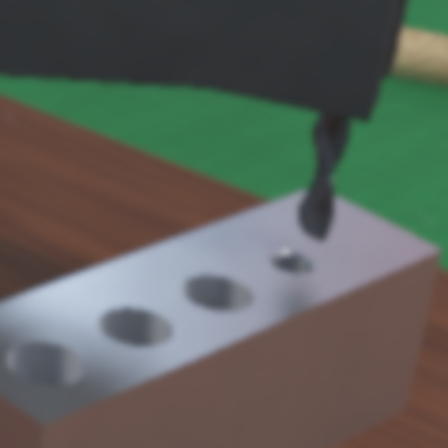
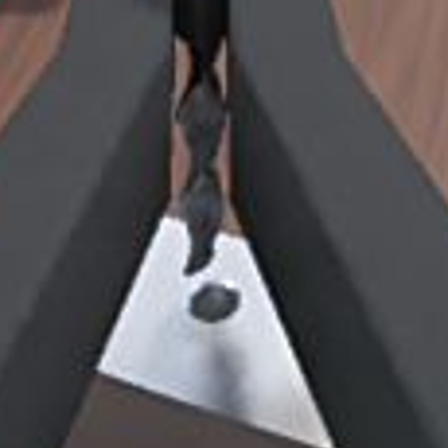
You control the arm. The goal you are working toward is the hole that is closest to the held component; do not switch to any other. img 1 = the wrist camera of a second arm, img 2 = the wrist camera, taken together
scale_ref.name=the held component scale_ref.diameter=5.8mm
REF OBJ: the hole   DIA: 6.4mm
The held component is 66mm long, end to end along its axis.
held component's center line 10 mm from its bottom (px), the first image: (322, 178)
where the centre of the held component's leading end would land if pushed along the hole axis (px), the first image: (306, 262)
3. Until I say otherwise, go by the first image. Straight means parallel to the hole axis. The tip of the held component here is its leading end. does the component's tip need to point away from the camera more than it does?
no
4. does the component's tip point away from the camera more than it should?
yes
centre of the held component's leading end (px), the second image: (199, 261)
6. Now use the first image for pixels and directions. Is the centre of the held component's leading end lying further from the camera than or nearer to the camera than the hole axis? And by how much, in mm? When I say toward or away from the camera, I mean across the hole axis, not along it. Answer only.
1 mm further
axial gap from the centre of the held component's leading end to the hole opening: 5 mm
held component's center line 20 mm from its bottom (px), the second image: (200, 146)
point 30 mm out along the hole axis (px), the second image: (183, 131)
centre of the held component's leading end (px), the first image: (312, 231)
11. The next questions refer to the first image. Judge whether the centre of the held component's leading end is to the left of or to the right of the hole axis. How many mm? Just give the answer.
2 mm right
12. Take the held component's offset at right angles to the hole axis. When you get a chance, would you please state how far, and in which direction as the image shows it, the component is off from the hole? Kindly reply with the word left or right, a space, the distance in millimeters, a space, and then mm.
right 2 mm
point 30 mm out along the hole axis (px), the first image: (324, 88)
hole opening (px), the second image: (213, 300)
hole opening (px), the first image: (291, 262)
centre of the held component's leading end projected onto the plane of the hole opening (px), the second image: (204, 289)
